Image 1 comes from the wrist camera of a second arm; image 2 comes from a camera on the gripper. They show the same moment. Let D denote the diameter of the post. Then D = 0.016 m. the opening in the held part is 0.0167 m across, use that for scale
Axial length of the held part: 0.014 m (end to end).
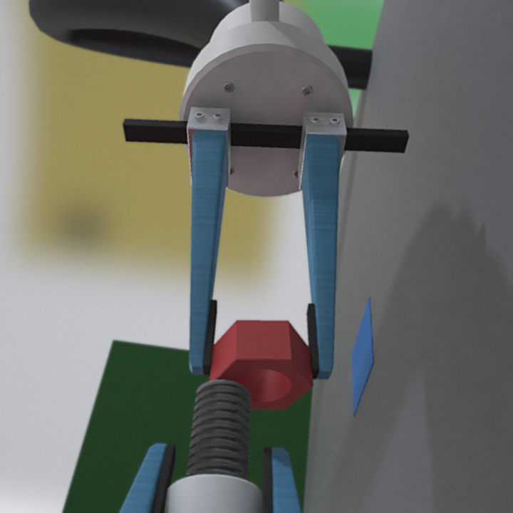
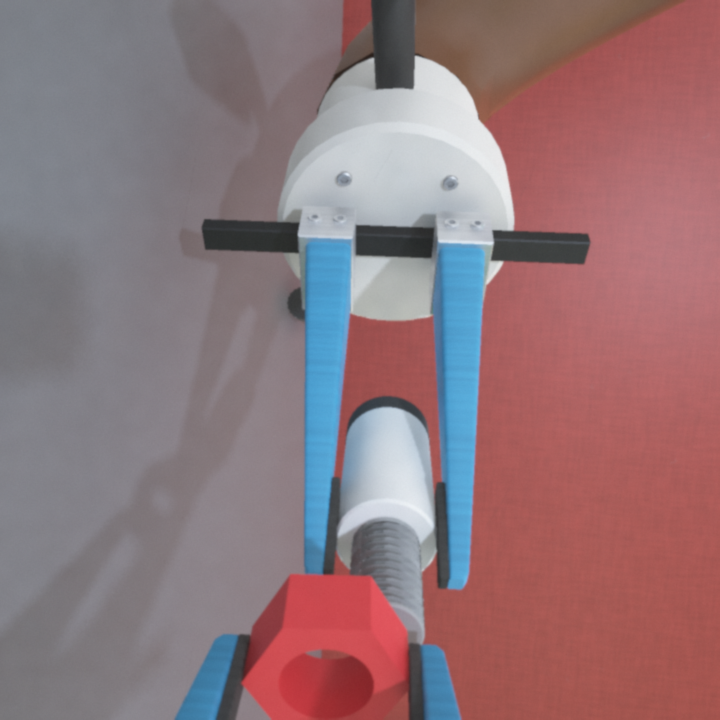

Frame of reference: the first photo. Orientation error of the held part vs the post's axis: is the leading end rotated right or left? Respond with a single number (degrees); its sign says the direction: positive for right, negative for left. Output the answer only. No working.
2
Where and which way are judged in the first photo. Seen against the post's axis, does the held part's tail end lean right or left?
left
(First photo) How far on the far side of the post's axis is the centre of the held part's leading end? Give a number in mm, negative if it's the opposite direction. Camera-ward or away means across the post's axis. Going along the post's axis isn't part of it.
-3
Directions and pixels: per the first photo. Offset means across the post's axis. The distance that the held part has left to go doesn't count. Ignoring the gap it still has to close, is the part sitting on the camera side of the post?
Yes
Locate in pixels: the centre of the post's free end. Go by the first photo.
x=223, y=393
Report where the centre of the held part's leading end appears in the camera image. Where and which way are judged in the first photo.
x=261, y=386
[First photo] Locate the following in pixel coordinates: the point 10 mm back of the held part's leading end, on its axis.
x=261, y=357
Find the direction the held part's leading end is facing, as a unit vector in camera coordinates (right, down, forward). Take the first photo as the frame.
[0.01, 0.68, -0.73]
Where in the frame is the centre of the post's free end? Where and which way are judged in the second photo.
x=385, y=635
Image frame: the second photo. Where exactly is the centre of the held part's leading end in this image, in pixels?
x=329, y=626
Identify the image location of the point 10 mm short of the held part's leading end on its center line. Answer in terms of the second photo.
x=327, y=668
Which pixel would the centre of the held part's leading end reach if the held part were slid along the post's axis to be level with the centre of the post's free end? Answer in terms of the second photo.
x=330, y=622
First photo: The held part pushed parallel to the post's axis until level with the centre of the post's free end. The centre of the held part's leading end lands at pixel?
x=261, y=390
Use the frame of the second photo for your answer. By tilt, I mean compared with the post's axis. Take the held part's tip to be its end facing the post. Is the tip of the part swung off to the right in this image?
No.
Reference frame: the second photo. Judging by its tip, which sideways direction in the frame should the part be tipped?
Right
